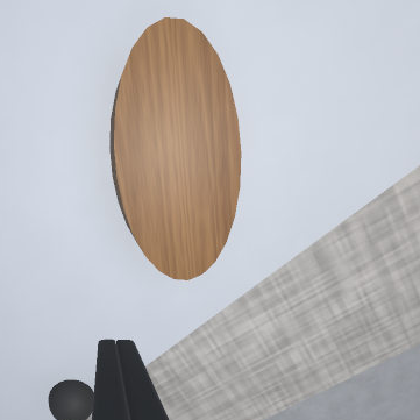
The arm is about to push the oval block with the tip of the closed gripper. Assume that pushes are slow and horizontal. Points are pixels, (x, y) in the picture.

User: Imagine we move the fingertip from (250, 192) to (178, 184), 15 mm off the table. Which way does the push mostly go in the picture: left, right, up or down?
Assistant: left

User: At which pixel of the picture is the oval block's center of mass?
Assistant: (170, 165)

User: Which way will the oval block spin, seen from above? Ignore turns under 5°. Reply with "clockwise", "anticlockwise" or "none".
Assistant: clockwise
